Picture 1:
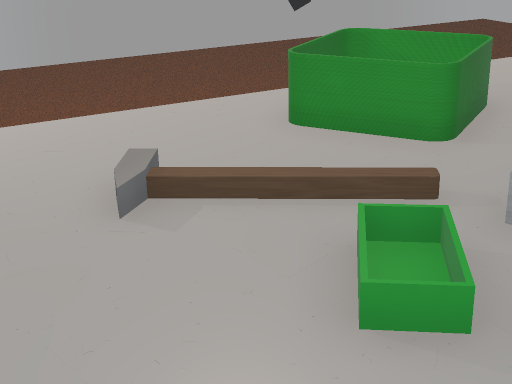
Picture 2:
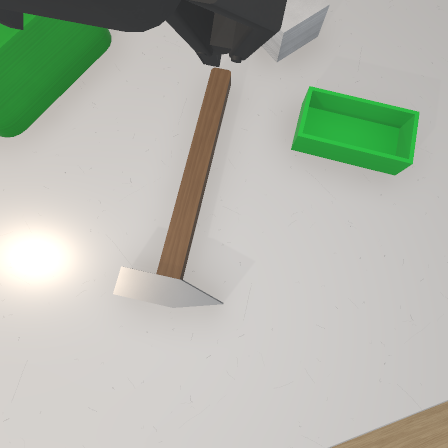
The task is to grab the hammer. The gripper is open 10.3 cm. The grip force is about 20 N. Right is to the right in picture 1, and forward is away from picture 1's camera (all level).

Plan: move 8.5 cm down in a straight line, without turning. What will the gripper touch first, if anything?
Nothing
